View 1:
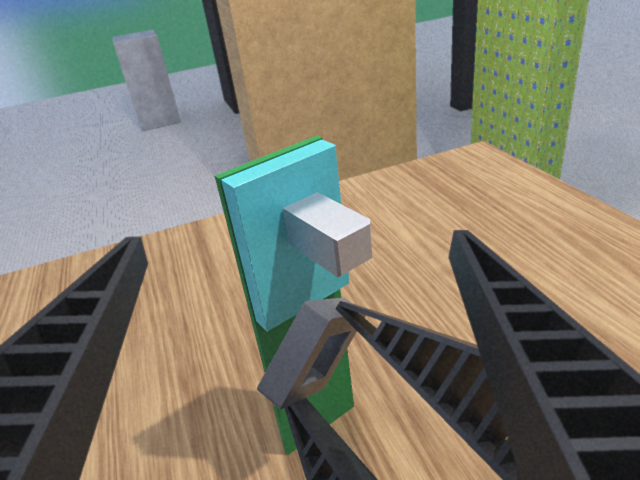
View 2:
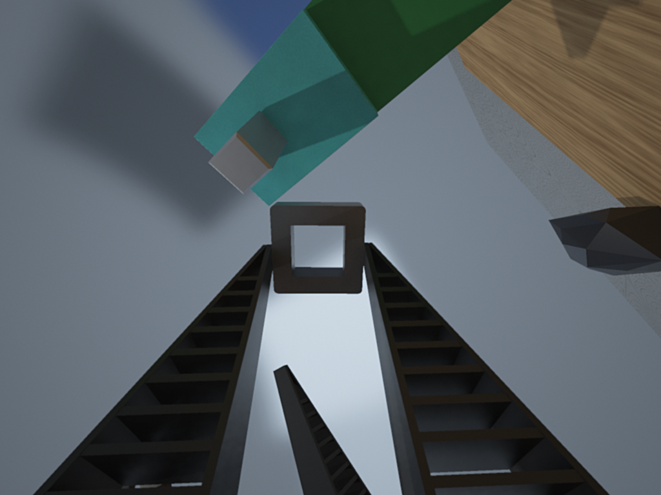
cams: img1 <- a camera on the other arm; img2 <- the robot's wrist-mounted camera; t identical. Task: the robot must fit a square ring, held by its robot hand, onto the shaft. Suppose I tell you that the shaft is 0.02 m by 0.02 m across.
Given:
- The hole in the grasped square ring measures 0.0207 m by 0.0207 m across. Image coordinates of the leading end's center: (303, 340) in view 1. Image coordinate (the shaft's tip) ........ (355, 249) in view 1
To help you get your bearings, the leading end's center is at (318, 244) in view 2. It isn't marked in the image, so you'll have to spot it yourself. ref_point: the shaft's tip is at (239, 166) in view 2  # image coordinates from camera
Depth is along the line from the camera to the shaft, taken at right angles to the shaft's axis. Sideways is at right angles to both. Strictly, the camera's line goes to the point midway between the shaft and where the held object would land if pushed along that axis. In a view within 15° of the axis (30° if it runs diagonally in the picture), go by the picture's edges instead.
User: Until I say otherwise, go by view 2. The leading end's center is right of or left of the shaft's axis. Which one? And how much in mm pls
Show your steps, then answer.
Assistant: Leading end at (318, 244), shaft at (239, 166)
Gap along the axis ≈ 19.1 mm
Pushed straight on, it lands at (322, 220)
Its miss has a component of 96.6 px right
Scale that way ≈ 2.26 px/mm
Offset = 96.6 / 2.26 = 42.7 mm
Answer: 42.7 mm right
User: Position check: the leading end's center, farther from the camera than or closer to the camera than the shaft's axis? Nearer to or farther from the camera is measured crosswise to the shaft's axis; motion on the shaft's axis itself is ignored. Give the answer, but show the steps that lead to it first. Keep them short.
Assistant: View 2: leading end at (318, 244), shaft at (239, 166)
View 1: leading end at (303, 340), shaft at (355, 249)
Let g be the gap along the axis, d the offset away from view 2's camera, and s the offset to the right in view 2
s ≈ 42.8 mm
In view 2 it looks 4.8 mm out along the axis: 0.49 g + 0.83 d - 0.28 s = 4.8
In view 1 it looks 0.7 mm out along the axis: 0.76 g - 0.62 d - 0.19 s = 0.7
Solving: g = 19.0 mm, d = 9.0 mm
Answer: Farther
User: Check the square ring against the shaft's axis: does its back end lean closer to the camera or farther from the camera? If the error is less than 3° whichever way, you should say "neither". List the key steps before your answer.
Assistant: If it were straight, the square ring would be seen about 37° from end-on
It's seen about 16° from end-on
Its back end leans 37 - 16 = 21° closer to the camera, so its leading end points farther from the camera
Answer: Closer
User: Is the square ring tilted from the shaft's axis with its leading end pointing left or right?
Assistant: Right
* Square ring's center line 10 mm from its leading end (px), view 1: (324, 356)
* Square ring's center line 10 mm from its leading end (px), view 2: (318, 251)
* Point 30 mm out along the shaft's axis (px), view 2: (213, 199)
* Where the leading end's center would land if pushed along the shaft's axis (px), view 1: (275, 315)
